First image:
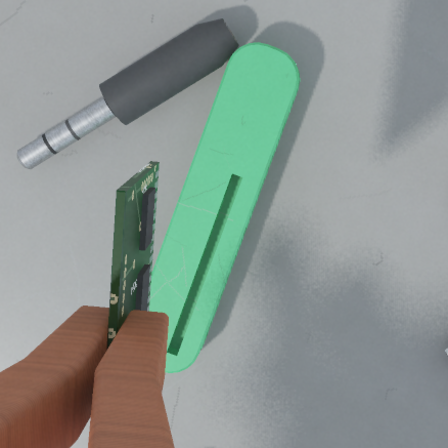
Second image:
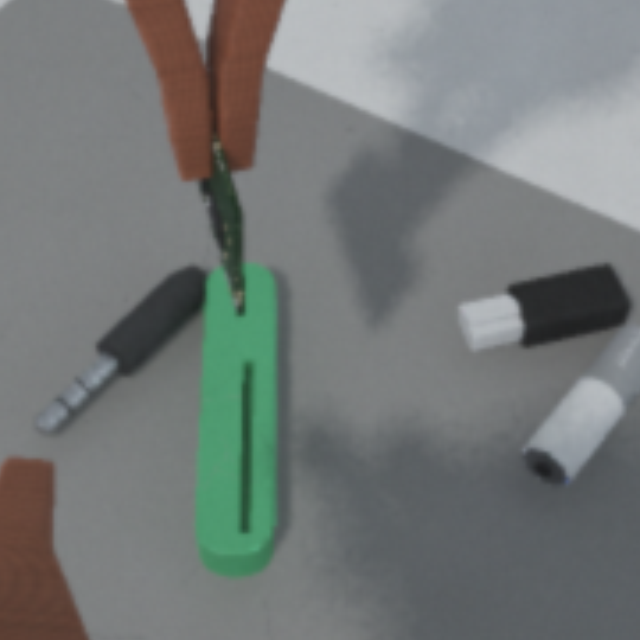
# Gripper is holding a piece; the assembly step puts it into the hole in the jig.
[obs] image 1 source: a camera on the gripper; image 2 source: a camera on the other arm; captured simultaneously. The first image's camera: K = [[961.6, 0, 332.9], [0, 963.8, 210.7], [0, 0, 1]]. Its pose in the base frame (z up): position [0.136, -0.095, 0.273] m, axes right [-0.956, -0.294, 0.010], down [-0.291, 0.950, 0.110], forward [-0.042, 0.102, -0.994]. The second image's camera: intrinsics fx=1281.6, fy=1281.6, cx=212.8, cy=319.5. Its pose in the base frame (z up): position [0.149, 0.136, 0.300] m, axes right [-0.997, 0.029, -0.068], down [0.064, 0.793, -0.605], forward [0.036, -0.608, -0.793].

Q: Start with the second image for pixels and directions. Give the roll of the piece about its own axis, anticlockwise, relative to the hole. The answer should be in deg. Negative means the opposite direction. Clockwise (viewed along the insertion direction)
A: 15

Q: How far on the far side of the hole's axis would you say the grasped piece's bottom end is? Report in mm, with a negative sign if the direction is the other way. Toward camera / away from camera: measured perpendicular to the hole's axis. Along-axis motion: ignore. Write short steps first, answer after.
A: Leading end at (212, 221), hole at (246, 442)
Gap along the axis ≈ 79.6 mm
Pushed straight in, it lands at (232, 420)
Its miss has a component of 23.4 px further from the camera
Scale that way ≈ 3.2 px/mm
Offset = 23.4 / 3.2 = 7.3 mm
Answer: 7.3

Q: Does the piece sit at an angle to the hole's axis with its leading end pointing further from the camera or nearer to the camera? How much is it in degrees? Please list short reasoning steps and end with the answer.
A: Leading end at (212, 221)
10 mm back along its center line: (211, 192)
If it were straight, that would be at (209, 189)
The difference has a component of 2.3 px nearer to the camera
At about 3.47 px/mm, that's 2.3 / 3.47 = 0.7 mm
Its back end leans asin(0.7 / 10) = 4° that way, so its leading end points further from the camera
Answer: Further, 4°

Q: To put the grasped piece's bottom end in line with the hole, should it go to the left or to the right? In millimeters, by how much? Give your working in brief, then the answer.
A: Leading end at (212, 221), hole at (246, 442)
Gap along the axis ≈ 79.6 mm
Pushed straight in, it lands at (232, 420)
Its miss has a component of 11.9 px to the left
Scale that way ≈ 3.78 px/mm
Offset = 11.9 / 3.78 = 3.1 mm
Answer: Right, 3.1 mm

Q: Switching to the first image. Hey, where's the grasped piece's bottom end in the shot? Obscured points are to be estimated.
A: (146, 294)

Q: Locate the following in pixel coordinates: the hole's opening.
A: (204, 265)

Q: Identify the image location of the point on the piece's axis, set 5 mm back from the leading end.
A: (141, 301)

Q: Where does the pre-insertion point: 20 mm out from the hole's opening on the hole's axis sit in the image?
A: (194, 278)

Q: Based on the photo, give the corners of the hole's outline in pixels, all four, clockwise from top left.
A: (232, 173), (242, 177), (177, 356), (166, 352)

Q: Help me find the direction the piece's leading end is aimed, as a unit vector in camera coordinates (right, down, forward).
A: [-0.03, -0.18, 0.98]

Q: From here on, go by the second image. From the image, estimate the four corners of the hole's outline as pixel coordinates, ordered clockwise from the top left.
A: (243, 360), (254, 360), (251, 532), (238, 532)

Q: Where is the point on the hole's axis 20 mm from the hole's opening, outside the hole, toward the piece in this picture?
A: (243, 400)

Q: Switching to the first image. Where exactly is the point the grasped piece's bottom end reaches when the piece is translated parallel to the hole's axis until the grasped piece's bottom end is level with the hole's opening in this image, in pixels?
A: (199, 237)
